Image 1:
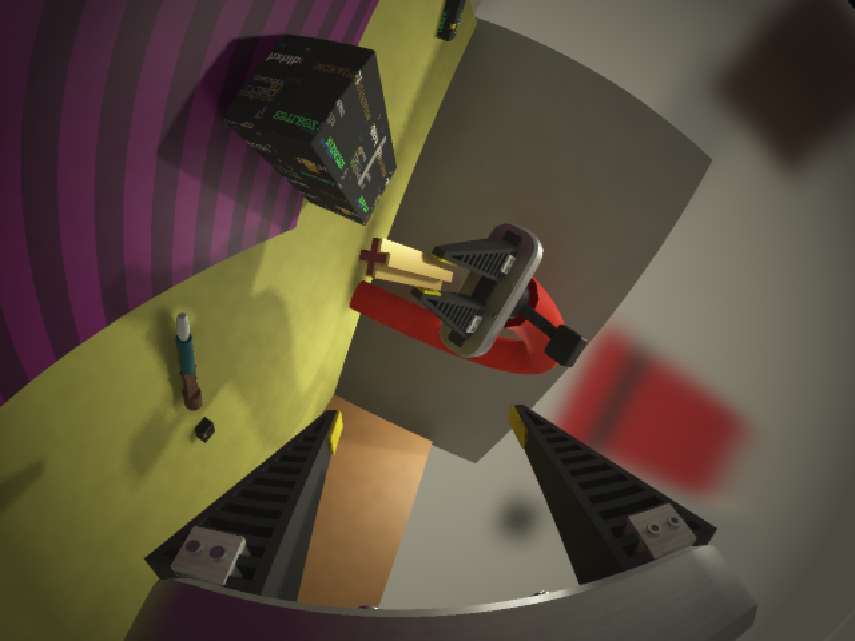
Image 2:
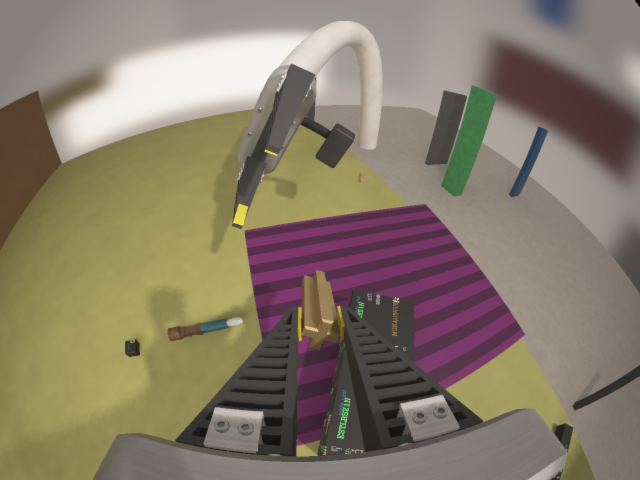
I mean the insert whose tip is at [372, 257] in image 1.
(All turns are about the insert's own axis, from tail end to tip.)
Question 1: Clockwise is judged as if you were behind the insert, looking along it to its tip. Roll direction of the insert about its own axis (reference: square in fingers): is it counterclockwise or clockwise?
clockwise
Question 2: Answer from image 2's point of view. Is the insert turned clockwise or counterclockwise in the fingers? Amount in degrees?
clockwise, 19°
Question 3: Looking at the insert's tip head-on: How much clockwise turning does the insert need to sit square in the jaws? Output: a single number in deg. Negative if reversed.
19
